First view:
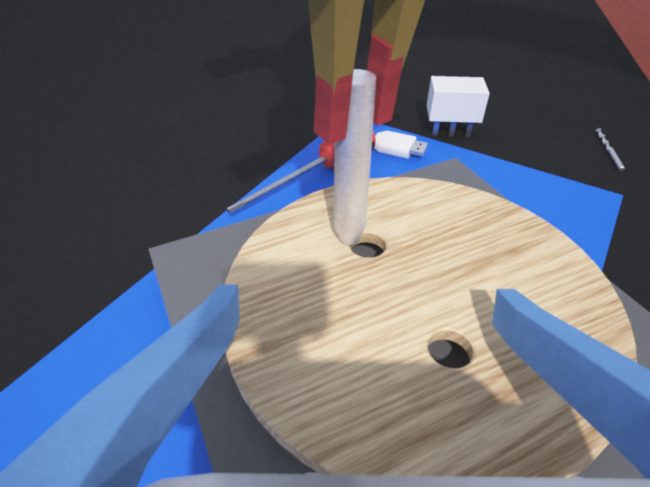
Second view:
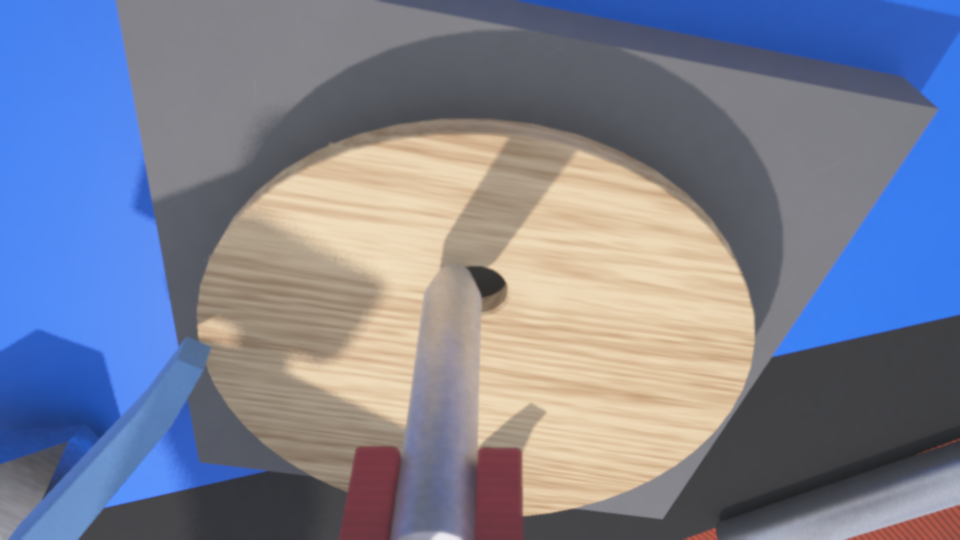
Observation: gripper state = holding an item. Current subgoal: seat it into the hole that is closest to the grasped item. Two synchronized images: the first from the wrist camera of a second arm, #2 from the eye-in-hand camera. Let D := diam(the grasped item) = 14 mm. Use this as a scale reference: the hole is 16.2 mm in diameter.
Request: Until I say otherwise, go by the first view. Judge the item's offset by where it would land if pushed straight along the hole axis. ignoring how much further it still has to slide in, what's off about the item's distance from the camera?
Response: it's too far
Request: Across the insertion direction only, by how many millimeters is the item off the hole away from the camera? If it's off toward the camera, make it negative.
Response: +0.9 mm
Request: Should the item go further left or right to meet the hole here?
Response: right
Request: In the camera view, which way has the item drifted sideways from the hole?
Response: To the left
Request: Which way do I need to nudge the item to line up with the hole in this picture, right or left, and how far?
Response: Right, 8.2 mm
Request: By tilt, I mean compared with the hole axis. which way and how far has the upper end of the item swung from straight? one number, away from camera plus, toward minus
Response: +2°
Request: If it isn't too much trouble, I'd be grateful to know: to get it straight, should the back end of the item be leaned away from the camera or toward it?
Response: Toward
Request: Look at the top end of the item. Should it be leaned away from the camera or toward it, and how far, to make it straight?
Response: Toward the camera, 2 degrees
